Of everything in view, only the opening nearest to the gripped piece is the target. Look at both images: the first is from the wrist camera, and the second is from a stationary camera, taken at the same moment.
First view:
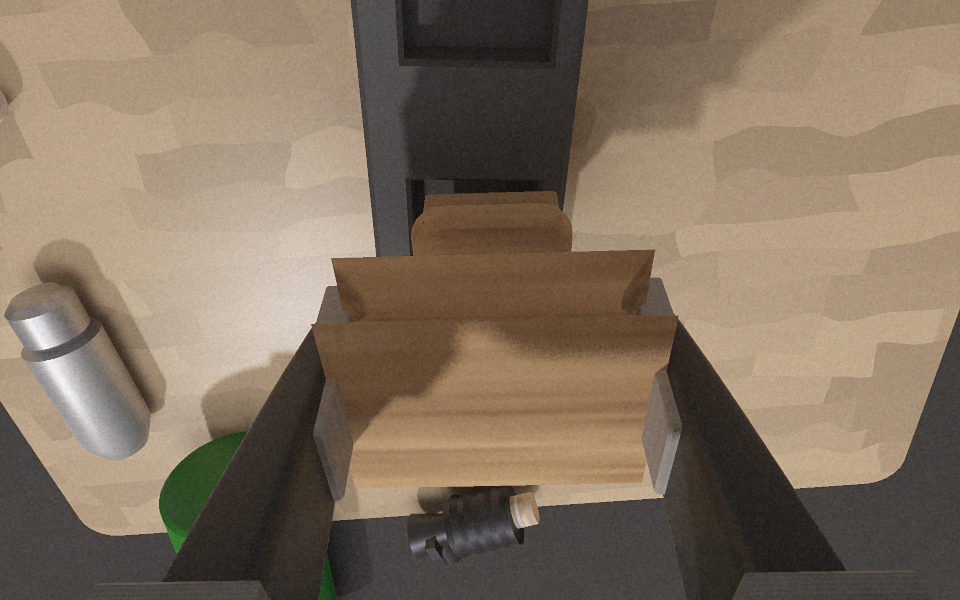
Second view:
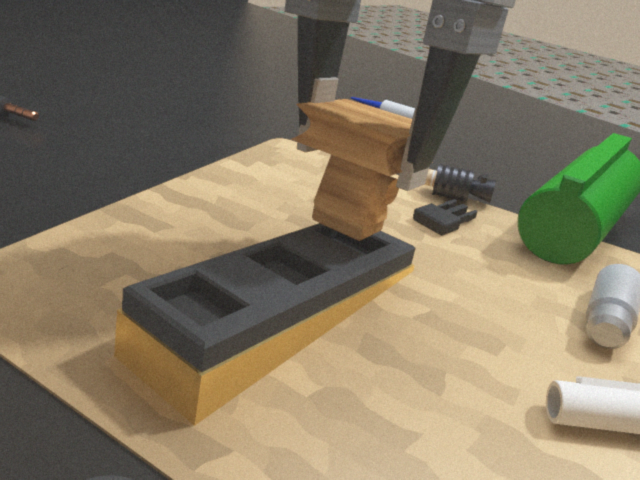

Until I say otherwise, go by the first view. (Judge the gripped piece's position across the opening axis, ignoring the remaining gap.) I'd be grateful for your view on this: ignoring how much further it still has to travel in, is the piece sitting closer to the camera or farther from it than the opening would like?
closer

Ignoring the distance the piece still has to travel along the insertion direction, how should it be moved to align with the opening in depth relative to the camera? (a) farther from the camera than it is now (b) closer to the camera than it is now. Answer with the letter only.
a

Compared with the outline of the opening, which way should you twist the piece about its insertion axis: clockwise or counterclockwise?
Twist it clockwise.

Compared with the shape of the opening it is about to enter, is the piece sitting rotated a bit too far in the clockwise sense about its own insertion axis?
No

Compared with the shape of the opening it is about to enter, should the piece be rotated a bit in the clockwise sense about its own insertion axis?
Yes

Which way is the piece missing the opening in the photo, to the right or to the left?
It's missing it to the right.

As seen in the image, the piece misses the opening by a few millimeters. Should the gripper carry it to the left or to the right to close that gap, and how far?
To the left, 3.9 mm
